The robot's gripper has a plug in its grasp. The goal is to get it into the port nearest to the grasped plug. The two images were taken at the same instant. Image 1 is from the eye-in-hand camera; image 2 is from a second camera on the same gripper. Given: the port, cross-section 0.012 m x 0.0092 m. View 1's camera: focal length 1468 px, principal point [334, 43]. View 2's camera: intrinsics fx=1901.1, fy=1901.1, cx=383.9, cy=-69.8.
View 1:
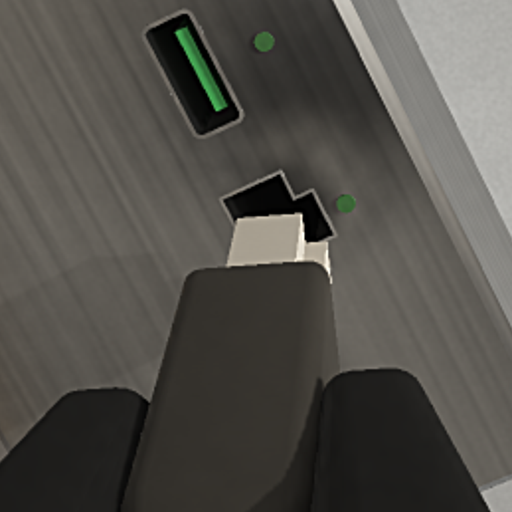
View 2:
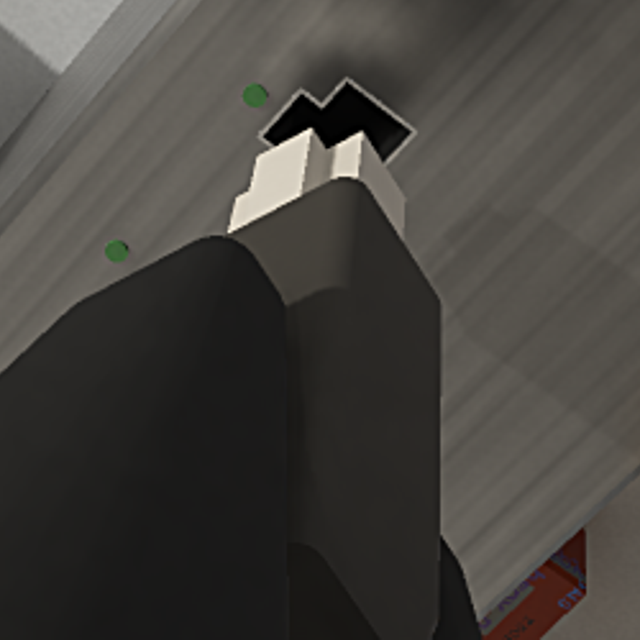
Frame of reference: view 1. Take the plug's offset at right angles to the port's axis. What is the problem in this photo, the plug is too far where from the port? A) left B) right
B
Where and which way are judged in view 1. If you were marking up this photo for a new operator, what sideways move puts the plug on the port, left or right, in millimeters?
Left, 0.8 mm
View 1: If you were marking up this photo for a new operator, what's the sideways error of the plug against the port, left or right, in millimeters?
Right, 0.8 mm
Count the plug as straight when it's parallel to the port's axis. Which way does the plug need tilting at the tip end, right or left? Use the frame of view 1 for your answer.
Right
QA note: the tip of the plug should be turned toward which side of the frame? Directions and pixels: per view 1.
Right
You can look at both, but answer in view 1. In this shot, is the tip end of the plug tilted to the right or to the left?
It's tilted to the left.
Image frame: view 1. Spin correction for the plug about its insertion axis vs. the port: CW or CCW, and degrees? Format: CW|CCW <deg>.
CCW 21
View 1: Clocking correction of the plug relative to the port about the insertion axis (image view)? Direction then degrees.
CCW 21 deg
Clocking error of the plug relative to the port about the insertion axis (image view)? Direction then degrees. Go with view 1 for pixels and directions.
CW 21 deg
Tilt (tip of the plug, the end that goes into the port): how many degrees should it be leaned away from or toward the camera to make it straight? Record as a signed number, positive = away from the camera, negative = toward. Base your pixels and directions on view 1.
4°
